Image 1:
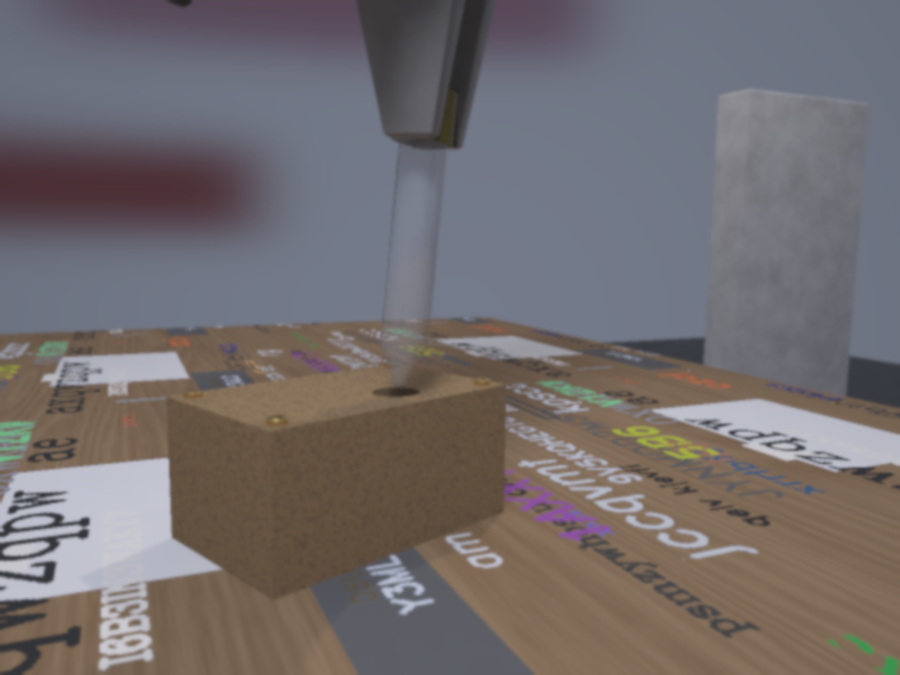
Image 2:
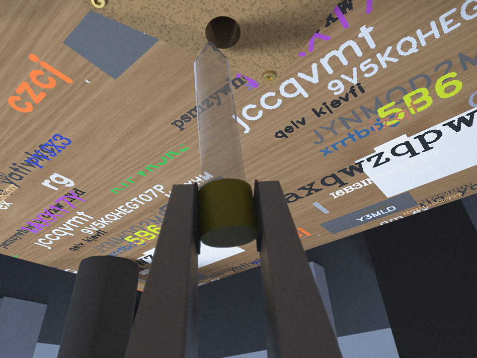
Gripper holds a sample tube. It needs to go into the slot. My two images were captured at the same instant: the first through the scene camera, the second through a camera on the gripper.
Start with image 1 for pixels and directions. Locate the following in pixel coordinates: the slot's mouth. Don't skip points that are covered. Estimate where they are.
(396, 392)
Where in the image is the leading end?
(399, 385)
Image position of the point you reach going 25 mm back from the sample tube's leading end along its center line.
(408, 299)
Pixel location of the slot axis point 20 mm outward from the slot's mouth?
(396, 325)
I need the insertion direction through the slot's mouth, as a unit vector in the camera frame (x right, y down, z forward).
[-0.01, 0.99, 0.13]
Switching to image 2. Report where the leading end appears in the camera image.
(209, 45)
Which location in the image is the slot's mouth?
(222, 33)
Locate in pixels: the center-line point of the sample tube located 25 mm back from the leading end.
(214, 88)
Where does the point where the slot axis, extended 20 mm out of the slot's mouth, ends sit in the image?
(223, 63)
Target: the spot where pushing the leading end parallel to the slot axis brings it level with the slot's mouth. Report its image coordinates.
(209, 40)
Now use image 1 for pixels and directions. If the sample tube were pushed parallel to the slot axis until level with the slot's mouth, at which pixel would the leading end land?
(399, 396)
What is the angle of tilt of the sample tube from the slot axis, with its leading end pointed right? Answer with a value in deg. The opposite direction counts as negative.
-5
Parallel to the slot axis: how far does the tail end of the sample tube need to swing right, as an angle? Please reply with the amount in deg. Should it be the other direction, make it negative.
-5
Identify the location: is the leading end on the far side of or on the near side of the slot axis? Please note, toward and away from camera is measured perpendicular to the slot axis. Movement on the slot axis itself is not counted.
Near side
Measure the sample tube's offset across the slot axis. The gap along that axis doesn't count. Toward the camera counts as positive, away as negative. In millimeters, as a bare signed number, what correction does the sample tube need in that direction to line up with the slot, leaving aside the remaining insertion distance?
-6.5
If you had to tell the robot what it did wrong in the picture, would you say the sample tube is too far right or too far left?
I'd say it's too far right.
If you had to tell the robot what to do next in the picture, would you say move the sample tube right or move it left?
I'd say move it left.
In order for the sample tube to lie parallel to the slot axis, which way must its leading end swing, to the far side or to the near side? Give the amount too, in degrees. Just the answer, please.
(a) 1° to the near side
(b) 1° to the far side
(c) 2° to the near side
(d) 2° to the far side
d
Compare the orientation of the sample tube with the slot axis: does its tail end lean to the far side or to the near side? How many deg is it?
2° to the far side
